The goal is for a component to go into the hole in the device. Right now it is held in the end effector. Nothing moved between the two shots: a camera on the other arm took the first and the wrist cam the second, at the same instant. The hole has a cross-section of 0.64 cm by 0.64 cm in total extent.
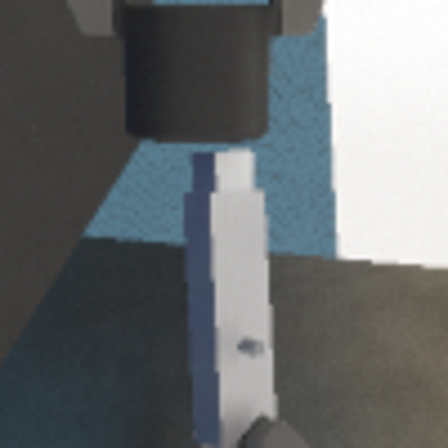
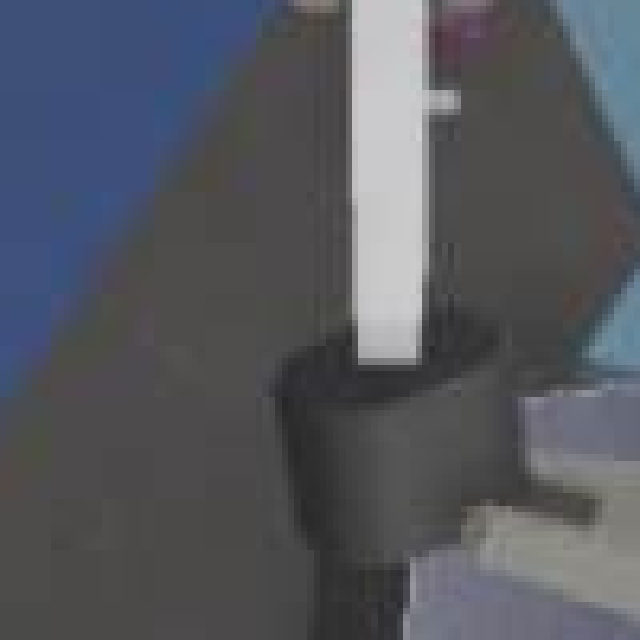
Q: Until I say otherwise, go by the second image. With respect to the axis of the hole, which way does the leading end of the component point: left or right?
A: left
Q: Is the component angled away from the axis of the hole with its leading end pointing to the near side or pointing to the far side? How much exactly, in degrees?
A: near side, 1.2°
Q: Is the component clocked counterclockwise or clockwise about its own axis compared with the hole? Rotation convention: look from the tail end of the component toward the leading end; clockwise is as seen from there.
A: clockwise
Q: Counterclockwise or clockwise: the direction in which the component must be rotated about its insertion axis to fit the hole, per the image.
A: counterclockwise
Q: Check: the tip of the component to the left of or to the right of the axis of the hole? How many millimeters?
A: left, 0.4 mm
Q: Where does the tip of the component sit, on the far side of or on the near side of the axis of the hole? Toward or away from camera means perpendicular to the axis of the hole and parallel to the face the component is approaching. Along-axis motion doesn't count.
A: near side
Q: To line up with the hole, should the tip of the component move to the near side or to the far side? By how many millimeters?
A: far side, 4.1 mm
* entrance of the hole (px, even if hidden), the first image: [194, 134]
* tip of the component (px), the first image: [221, 151]
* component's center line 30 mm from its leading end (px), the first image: [233, 390]
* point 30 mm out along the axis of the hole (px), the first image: [194, 370]
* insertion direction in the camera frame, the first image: [0.00, -0.99, -0.10]
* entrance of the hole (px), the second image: [393, 353]
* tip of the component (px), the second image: [388, 350]
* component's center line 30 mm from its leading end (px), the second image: [389, 37]
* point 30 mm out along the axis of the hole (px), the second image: [349, 54]
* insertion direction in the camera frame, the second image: [0.13, 0.92, 0.38]
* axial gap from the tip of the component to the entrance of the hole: 2.5 mm
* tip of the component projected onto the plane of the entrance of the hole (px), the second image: [392, 373]
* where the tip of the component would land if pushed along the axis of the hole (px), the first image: [221, 132]
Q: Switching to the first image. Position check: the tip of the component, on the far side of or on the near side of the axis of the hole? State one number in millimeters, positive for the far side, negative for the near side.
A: +2.4
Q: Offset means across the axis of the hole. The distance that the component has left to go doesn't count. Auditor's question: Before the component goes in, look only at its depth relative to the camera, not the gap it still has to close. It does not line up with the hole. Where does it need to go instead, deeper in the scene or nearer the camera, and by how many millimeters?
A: Nearer the camera, 2.4 mm
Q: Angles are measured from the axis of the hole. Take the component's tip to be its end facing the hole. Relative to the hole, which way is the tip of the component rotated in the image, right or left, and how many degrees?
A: Left, 2.8 degrees
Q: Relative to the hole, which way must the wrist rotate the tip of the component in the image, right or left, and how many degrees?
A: Right, 2.8 degrees
